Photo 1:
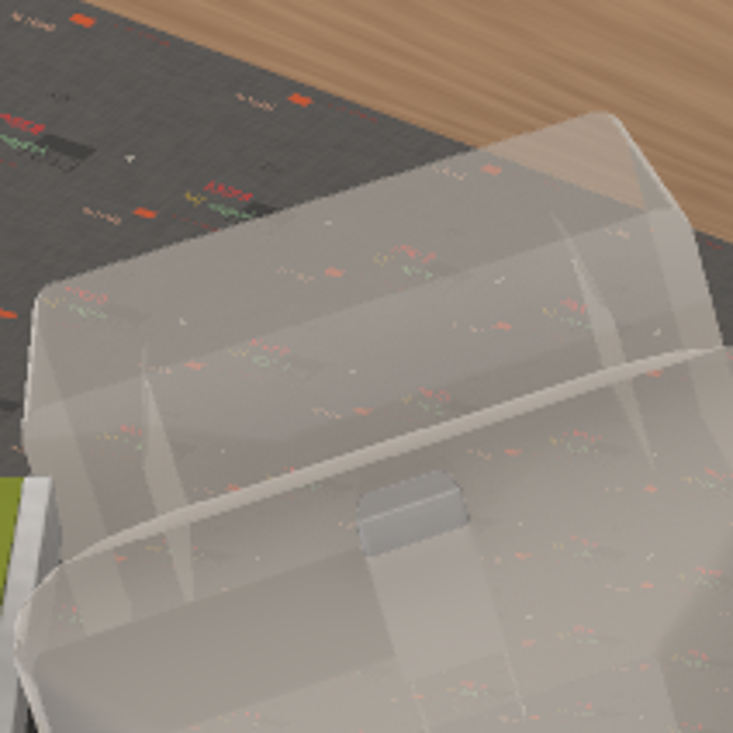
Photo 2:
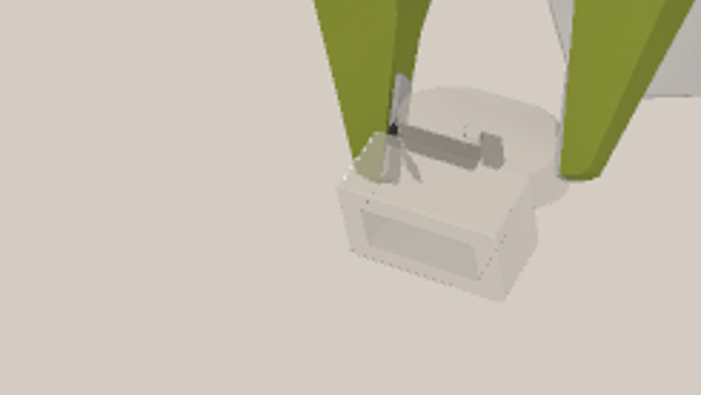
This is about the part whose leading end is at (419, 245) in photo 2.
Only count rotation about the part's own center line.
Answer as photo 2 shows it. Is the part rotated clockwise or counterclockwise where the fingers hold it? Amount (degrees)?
clockwise, 15 deg

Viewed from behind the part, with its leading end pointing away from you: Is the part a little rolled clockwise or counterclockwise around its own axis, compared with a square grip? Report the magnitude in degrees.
counterclockwise, 15 deg

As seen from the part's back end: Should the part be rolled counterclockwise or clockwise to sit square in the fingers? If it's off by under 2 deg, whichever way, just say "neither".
clockwise
